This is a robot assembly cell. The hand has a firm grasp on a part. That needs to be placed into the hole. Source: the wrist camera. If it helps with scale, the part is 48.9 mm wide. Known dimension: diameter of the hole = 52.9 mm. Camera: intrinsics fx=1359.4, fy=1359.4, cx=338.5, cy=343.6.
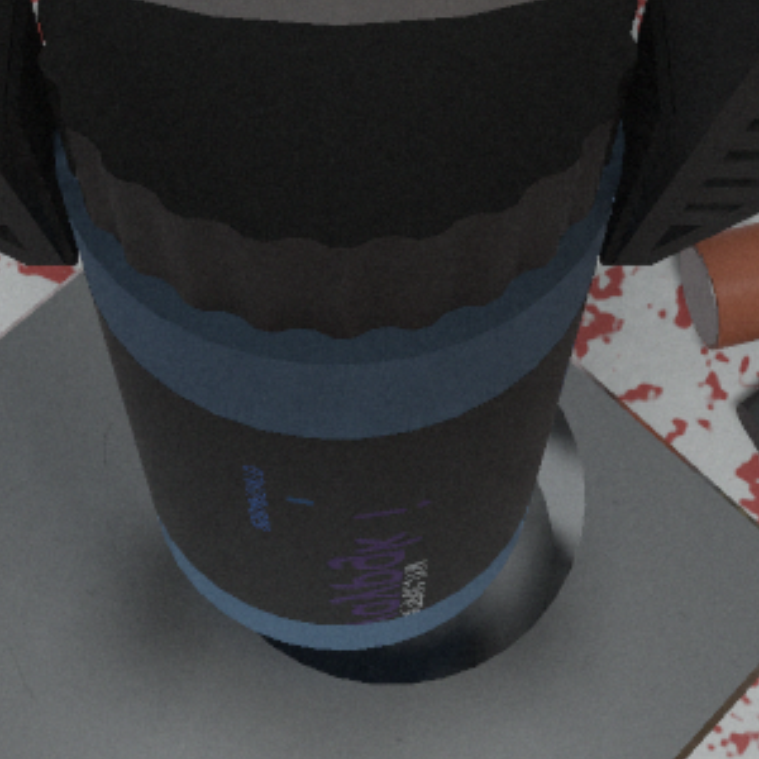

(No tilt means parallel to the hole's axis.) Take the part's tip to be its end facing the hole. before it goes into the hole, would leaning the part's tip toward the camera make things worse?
yes

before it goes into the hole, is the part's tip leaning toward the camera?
yes

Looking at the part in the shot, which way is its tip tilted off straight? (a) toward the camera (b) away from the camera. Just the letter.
a

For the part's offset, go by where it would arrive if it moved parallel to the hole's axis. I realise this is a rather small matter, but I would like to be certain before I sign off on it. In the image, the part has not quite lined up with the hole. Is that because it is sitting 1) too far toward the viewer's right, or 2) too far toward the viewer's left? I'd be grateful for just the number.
2

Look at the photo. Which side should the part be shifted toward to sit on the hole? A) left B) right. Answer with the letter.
B

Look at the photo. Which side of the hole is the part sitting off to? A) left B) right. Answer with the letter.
A
